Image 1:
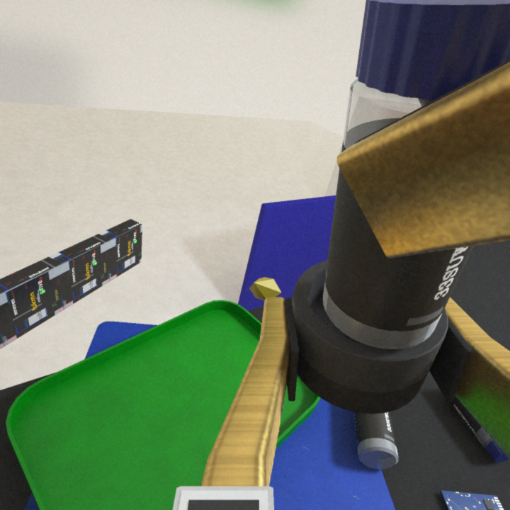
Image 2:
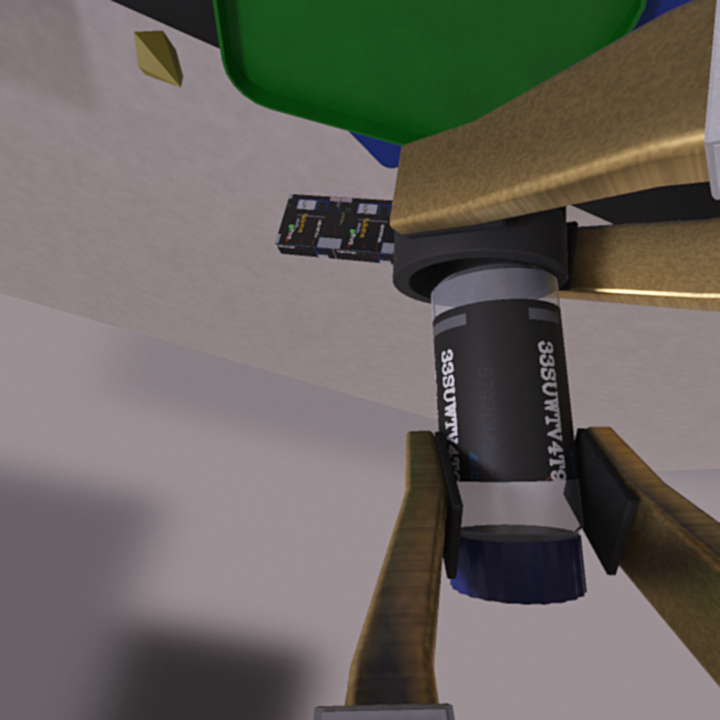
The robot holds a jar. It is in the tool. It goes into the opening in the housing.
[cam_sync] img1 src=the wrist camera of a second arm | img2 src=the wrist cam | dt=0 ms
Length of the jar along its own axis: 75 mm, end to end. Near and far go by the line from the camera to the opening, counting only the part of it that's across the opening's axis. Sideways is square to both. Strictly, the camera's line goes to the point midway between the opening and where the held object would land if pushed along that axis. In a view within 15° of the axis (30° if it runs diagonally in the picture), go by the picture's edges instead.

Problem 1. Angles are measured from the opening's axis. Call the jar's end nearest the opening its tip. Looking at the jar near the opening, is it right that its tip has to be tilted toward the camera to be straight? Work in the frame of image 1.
Yes
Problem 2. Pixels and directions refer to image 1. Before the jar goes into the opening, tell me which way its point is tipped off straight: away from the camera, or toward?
Away
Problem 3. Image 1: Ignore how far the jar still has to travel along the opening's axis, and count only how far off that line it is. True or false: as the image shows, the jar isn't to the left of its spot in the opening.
True
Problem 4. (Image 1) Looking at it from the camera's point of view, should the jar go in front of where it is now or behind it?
behind
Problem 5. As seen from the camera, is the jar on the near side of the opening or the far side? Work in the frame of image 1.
near
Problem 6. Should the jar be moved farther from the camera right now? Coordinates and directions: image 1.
Yes
